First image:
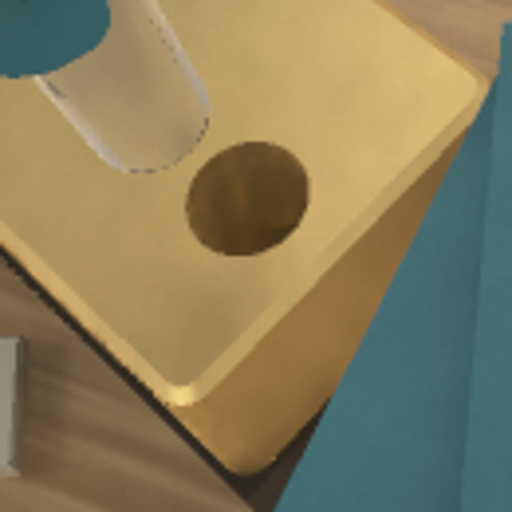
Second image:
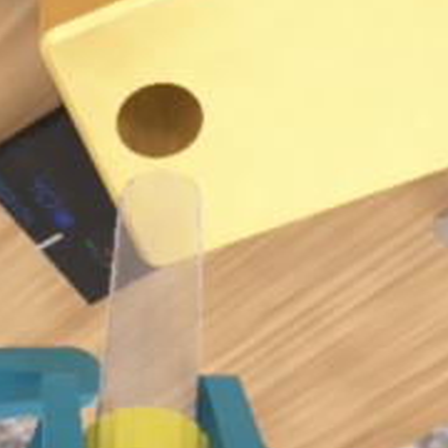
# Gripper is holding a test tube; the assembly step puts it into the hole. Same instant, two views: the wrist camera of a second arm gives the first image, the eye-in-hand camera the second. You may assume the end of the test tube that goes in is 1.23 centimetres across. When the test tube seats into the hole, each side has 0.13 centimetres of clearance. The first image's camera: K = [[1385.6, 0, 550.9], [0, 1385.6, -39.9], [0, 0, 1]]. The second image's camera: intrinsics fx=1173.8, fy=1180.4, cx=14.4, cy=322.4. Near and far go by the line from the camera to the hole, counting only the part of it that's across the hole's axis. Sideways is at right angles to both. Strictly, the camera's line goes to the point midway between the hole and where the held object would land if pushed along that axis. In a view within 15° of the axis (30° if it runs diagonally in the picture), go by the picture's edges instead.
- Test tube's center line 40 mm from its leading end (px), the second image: [149, 389]
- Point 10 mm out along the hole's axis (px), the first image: [227, 160]
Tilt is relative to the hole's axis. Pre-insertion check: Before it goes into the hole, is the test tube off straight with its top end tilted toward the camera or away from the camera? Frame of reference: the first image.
Its top end is tilted 7° toward the camera.
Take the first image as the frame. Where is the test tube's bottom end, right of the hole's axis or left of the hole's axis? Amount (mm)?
Left, 4.6 mm
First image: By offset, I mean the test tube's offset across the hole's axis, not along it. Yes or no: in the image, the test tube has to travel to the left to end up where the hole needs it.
No
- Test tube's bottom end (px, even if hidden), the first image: [150, 118]
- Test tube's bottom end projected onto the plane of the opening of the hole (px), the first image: [220, 232]
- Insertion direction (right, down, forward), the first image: [0.05, 0.56, 0.83]
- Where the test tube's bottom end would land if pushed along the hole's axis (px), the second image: [144, 99]
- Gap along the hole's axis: 28.8 mm
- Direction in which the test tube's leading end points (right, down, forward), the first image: [0.00, 0.46, 0.89]
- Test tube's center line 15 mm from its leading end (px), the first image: [109, 59]
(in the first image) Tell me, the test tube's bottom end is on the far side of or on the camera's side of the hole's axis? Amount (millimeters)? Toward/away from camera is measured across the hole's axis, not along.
Camera's side, 2.1 mm
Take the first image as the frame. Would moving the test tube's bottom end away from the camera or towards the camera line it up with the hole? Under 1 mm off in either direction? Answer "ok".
Away
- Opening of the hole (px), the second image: [159, 121]
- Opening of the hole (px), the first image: [247, 197]
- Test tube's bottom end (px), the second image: [161, 200]
